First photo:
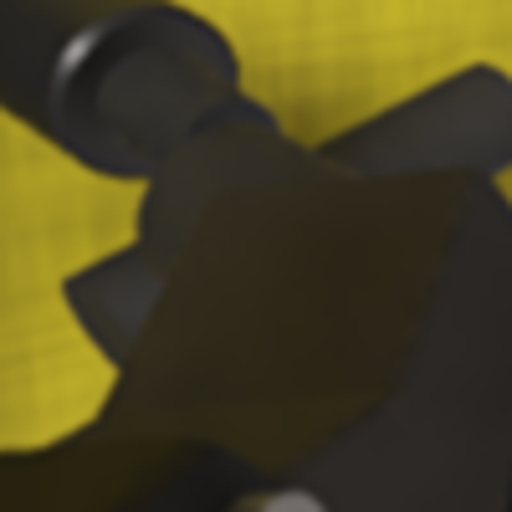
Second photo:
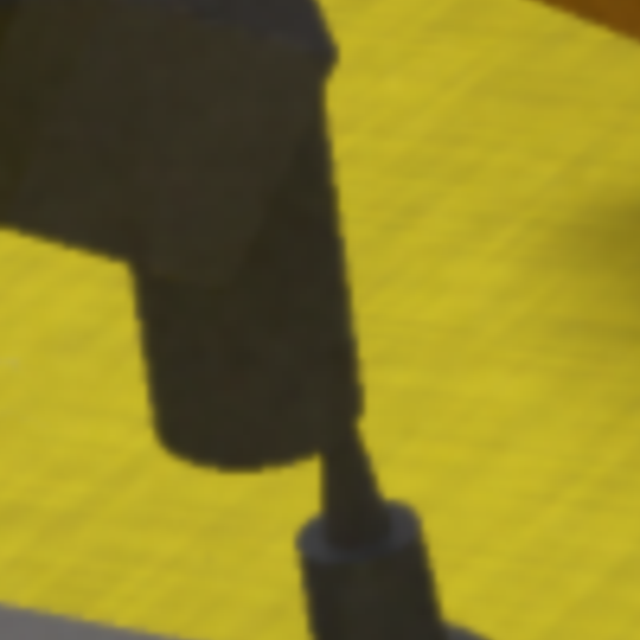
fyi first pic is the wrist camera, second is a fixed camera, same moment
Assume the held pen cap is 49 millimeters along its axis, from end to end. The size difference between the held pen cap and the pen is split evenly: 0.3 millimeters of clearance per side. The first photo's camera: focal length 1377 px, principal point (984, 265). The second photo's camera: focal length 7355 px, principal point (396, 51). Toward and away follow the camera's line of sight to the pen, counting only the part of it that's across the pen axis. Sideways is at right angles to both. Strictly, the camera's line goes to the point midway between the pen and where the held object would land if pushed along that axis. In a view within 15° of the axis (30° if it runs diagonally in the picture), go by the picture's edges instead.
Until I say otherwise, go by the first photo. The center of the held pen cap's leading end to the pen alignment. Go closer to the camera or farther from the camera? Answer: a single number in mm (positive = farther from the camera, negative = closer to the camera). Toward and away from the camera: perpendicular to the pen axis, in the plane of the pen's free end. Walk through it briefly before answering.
The first photo: leading end at (223, 208), pen at (287, 182)
The second photo: leading end at (259, 419), pen at (338, 431)
Let g be the gap along the axis, d the offset away from the first photo's camera, and s the offset downward in the first photo
s ≈ 3.8 mm
In the first photo it looks -2.1 mm out along the axis: 0.65 g + 0.76 d - 0.02 s = -2.1
In the second photo it looks 1.6 mm out along the axis: 0.88 g - 0.47 d - 0.1 s = 1.6
Solving: g = 0.6 mm, d = -3.1 mm
Answer: 3.1
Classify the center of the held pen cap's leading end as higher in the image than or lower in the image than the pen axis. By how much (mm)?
Lower, 3.8 mm
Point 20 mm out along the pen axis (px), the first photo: (473, 300)
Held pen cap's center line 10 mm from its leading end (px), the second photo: (239, 270)
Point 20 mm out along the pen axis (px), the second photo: (279, 126)
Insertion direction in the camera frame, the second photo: [0.17, 0.89, 0.43]
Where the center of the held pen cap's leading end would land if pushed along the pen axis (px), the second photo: (261, 427)
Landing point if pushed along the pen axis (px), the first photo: (219, 204)
